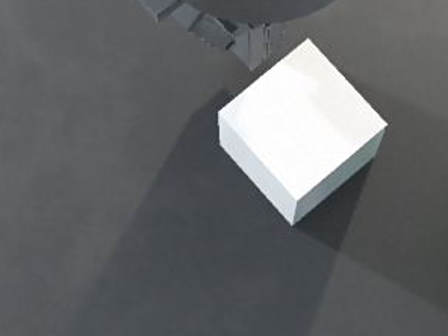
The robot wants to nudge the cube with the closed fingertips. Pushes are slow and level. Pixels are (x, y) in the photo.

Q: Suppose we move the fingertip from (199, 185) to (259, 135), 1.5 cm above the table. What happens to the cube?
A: It slides, and turns clockwise by about 10° (seen from above).
